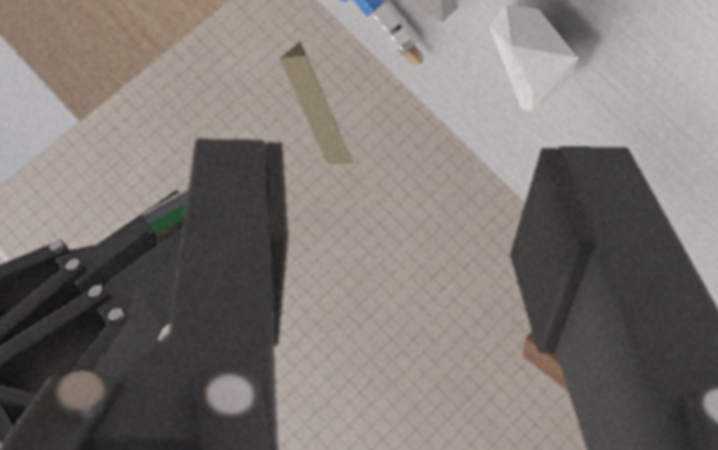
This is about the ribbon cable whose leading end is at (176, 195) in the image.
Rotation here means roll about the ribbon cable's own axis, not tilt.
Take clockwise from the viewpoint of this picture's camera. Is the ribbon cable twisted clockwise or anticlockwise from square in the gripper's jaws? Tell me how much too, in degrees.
15° clockwise
